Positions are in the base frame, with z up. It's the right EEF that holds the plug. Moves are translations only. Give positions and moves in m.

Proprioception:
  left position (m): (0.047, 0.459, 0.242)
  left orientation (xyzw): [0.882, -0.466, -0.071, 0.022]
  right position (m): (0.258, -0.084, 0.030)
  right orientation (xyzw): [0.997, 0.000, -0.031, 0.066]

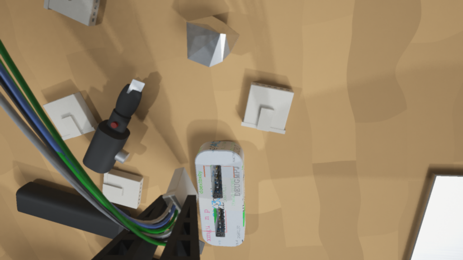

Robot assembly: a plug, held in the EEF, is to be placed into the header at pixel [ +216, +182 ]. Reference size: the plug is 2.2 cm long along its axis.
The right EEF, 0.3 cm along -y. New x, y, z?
(0.258, -0.087, 0.030)
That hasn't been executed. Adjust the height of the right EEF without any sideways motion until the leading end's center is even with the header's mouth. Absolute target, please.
(0.258, -0.084, 0.028)
